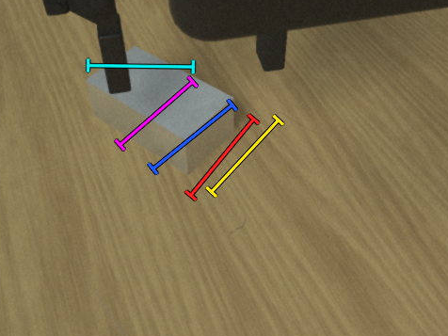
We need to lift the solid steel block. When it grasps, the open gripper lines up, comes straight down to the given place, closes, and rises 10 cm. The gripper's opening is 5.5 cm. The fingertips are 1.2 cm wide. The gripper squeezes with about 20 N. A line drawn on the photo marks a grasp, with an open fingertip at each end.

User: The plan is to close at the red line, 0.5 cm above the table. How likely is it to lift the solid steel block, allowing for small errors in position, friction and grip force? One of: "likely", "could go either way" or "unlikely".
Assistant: unlikely
